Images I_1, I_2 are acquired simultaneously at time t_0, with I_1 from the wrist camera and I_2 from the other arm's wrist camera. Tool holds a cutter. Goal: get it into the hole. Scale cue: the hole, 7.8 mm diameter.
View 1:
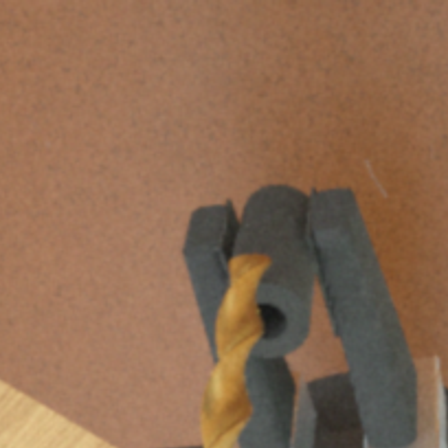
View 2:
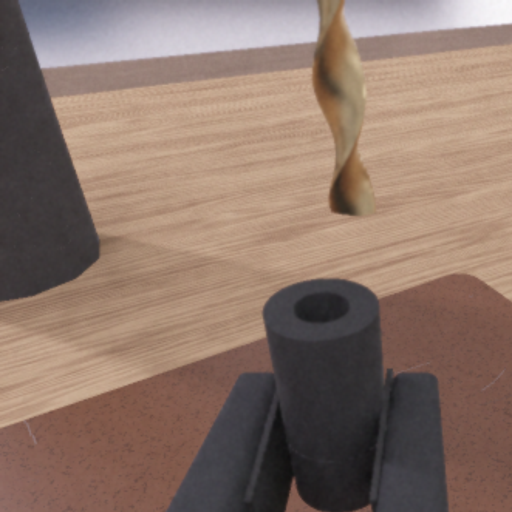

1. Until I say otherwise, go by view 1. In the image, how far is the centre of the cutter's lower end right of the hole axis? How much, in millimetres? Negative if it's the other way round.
-4.0

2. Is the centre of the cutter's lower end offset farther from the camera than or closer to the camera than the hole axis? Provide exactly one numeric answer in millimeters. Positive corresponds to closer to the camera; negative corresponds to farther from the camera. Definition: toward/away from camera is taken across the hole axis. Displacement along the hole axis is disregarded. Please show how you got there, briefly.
View 1: leading end at x=250, y=262, hole at x=265, y=321
View 2: leading end at x=353, y=210, hole at x=321, y=307
Let g be the gap along the axis, d the offset away from view 1's camera, and s the offset to the right in view 1
s ≈ -4.0 mm
In view 1 it looks -8.5 mm out along the axis: 0.58 g + 0.81 d + 0.02 s = -8.5
In view 2 it looks 14.0 mm out along the axis: 0.84 g - 0.43 d - 0.33 s = 14.0
Solving: g = 7.2 mm, d = -15.5 mm
Answer: +15.5

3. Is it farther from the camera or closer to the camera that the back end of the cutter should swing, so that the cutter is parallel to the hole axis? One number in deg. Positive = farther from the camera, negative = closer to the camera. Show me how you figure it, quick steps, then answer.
Leading end at x=250, y=262
30 mm back along its center line: x=229, y=394
If it were straight, that would be at x=227, y=383
The difference has a component of 11.1 px farther from the camera
At about 5.65 px/mm, that's 11.1 / 5.65 = 2.0 mm
Its back end leans asin(2.0 / 30) = 4° that way, so its leading end points closer to the camera
Answer: -4

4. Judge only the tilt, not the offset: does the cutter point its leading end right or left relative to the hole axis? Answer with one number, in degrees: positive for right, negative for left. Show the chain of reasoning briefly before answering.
Leading end at x=250, y=262
30 mm back along its center line: x=229, y=394
If it were straight, that would be at x=227, y=383
The difference has a component of 4.0 px right
At about 7.51 px/mm, that's 4.0 / 7.51 = 0.5 mm
Its back end leans asin(0.5 / 30) = 1° that way, so its leading end points left
Answer: -1
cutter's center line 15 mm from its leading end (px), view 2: x=342, y=110
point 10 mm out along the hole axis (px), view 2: x=313, y=242
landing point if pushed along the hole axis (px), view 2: x=356, y=252
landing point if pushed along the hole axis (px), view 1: x=255, y=238

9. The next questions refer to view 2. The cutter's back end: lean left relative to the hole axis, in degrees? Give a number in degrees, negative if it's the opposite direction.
+1

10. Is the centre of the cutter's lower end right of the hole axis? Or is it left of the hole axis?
right
